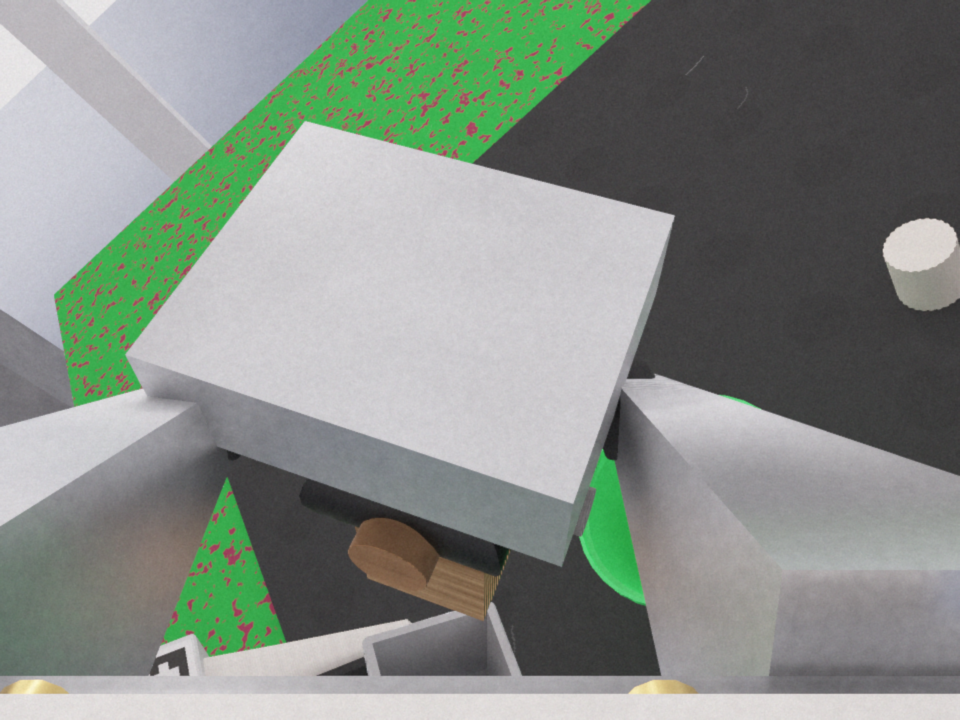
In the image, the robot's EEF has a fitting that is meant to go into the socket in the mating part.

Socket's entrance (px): [441, 661]
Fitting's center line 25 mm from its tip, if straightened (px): [434, 482]

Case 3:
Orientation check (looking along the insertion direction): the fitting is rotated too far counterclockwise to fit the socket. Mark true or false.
False

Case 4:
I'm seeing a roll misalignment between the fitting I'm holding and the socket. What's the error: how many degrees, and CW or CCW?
39° CW
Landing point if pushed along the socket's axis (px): [445, 638]

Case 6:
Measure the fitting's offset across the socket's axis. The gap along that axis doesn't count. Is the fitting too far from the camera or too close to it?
Too far from the camera, by 5 mm.

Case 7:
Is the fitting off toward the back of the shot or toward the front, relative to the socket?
Toward the back
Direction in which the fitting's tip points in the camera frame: [0.00, 0.60, 0.80]
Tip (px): [440, 566]

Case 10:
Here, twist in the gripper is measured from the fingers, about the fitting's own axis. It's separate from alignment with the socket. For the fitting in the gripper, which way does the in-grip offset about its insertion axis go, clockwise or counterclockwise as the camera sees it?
clockwise
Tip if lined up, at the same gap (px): [436, 590]

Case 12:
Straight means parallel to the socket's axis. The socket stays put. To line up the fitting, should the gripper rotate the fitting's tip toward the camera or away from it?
Rotate the tip 10° toward the camera.

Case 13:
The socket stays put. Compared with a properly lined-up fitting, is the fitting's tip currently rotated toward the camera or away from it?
The tip is rotated 10° away from the camera.
